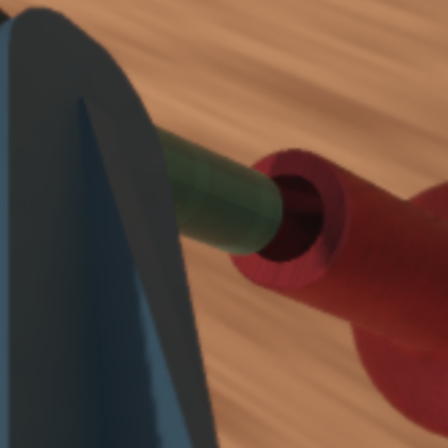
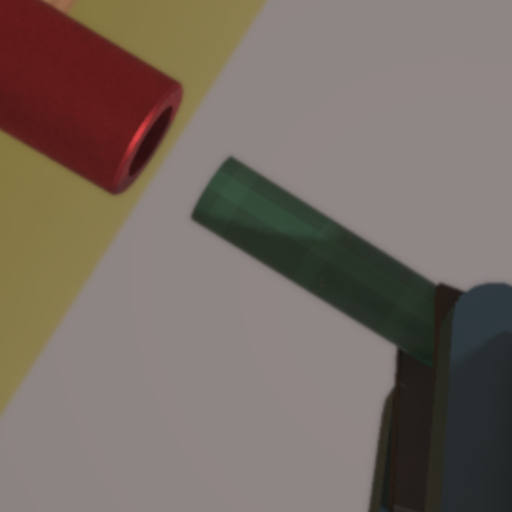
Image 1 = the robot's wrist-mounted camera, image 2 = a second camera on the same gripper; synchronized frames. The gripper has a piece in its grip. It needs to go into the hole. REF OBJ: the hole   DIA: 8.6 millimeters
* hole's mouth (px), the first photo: (283, 217)
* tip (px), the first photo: (243, 212)
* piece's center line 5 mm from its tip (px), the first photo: (214, 200)
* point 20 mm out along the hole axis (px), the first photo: (162, 161)
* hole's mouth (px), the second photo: (150, 141)
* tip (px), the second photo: (211, 187)
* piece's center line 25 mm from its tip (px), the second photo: (414, 314)
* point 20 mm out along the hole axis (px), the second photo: (317, 239)
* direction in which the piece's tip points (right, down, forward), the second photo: [-0.84, -0.53, -0.10]
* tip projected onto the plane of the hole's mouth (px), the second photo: (144, 148)
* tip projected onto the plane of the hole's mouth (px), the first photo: (288, 232)

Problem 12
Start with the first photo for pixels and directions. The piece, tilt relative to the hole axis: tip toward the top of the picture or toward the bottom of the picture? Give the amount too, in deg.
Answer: up, 1°

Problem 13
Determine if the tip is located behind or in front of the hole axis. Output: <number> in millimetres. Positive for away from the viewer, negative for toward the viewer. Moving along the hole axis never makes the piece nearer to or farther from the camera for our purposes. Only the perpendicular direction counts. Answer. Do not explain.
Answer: -1.1

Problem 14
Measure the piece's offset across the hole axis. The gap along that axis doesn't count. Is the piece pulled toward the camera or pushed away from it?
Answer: pulled

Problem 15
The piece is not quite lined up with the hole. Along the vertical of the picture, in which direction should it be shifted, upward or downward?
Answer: Upward

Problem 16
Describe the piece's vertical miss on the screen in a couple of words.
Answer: Too far down

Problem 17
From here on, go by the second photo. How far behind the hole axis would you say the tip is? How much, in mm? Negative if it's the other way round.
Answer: -1.2

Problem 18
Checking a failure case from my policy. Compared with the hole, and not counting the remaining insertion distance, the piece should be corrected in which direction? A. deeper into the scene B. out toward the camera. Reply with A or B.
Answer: A
